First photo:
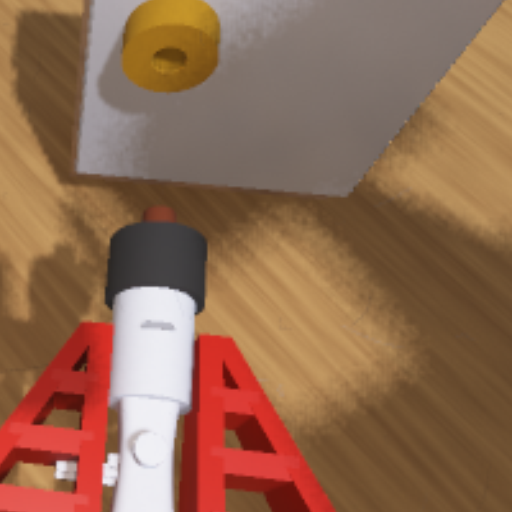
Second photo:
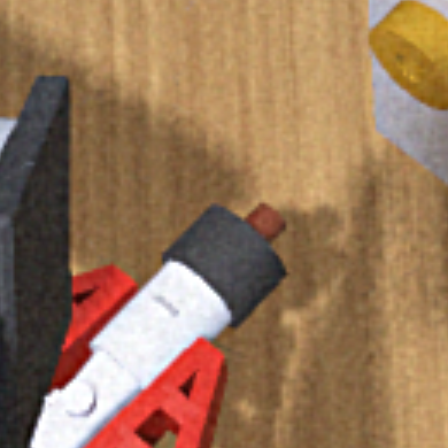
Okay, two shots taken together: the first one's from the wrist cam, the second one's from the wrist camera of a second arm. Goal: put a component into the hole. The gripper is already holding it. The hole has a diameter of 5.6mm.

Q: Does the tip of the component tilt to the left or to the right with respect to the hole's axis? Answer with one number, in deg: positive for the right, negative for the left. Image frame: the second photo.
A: 0

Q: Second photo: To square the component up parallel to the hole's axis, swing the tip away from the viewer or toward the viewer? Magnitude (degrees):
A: 0 degrees
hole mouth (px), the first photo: (169, 60)
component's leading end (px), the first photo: (159, 214)
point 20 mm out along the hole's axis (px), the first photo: (163, 159)
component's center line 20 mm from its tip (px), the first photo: (152, 334)
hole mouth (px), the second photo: (411, 69)
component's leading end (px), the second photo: (273, 214)
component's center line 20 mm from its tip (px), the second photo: (175, 317)
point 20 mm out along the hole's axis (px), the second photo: (319, 165)
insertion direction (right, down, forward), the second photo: [0.65, -0.69, 0.32]
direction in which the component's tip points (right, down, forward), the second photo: [0.66, -0.68, 0.32]
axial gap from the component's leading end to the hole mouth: 30 mm
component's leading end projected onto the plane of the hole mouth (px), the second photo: (411, 70)
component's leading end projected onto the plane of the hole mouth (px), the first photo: (169, 61)
